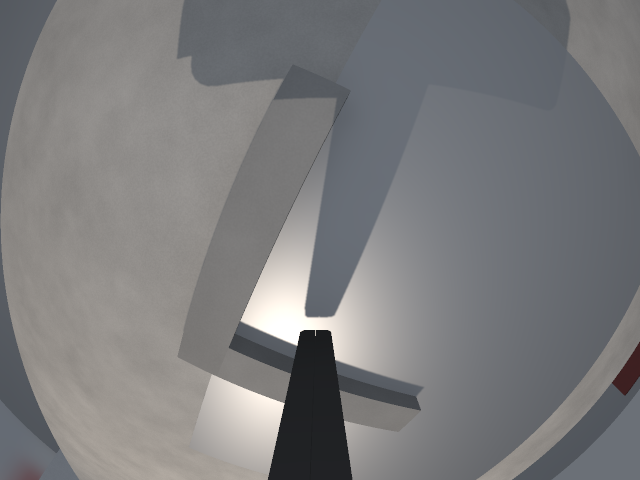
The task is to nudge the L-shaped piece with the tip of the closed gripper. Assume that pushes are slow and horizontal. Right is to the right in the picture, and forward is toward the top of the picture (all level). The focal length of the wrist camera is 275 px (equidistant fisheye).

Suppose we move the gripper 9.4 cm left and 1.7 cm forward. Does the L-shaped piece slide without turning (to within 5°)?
Yes.

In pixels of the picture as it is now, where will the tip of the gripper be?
(119, 287)

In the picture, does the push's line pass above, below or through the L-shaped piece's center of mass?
Through it
